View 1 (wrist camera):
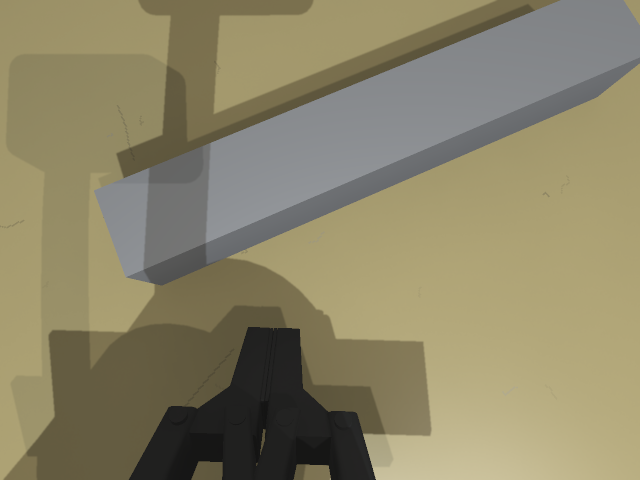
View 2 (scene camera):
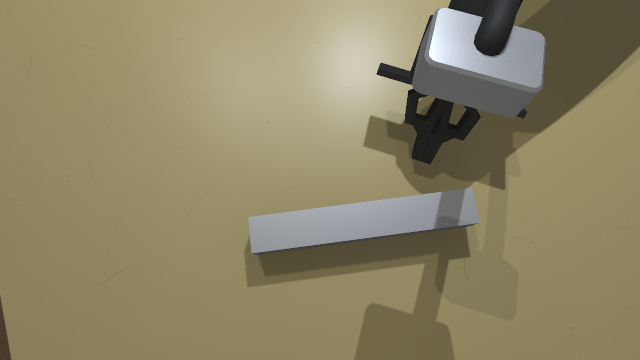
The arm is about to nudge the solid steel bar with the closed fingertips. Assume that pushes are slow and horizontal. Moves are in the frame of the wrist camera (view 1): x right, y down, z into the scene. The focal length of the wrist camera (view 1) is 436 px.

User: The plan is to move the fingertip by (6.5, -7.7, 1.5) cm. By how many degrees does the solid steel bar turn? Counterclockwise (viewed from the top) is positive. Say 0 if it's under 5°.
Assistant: 7

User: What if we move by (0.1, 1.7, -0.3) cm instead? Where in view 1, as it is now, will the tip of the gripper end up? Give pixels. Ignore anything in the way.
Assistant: (276, 399)

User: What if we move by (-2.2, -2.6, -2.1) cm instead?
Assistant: (187, 266)

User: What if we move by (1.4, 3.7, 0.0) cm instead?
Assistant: (317, 456)
